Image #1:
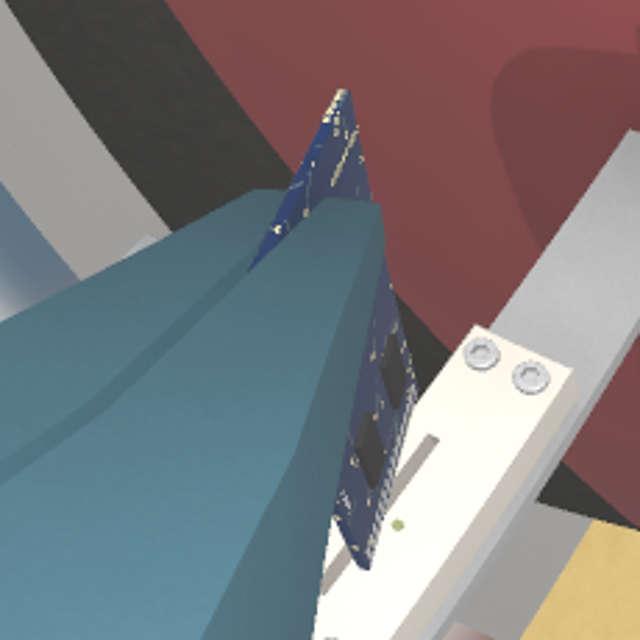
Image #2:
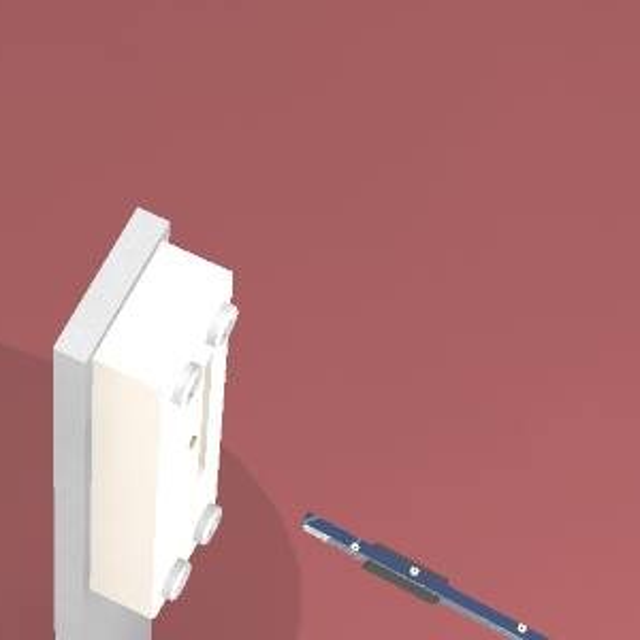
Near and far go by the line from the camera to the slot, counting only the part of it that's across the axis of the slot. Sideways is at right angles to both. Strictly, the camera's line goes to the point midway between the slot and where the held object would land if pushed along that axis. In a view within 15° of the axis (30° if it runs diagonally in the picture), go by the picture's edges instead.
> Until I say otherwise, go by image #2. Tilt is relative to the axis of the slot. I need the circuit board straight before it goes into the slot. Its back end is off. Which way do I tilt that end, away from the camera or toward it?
Toward the camera.
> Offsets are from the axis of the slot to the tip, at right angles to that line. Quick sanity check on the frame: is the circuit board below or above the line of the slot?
Below
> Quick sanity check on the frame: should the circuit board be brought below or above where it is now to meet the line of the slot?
Above
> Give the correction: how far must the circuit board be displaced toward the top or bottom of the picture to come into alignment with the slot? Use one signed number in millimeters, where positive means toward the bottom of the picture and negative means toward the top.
-6.9 mm
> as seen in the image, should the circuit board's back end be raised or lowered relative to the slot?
it should be raised.
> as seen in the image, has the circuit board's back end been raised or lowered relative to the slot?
it's been lowered.
